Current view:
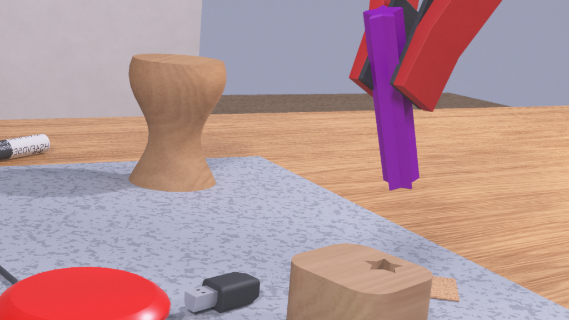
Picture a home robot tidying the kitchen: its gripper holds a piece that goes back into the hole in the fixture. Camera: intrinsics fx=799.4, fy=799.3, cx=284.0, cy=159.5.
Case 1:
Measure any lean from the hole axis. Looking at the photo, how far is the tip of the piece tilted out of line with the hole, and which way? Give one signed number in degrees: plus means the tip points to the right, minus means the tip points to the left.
11°
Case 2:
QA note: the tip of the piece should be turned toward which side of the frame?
Left
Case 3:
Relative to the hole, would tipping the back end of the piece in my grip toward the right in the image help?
Yes
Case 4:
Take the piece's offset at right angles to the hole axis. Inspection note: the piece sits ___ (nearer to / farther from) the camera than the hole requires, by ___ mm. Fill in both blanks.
Farther from, 2 mm
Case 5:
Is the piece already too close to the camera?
No
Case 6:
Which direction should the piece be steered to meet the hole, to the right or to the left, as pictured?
It should be steered to the left.
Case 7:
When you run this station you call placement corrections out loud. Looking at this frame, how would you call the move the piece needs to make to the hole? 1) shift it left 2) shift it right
1
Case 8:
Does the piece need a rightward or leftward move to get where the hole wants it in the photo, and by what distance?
Leftward, 3 mm
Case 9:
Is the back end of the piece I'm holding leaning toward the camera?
Yes.
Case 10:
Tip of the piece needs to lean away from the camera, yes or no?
No
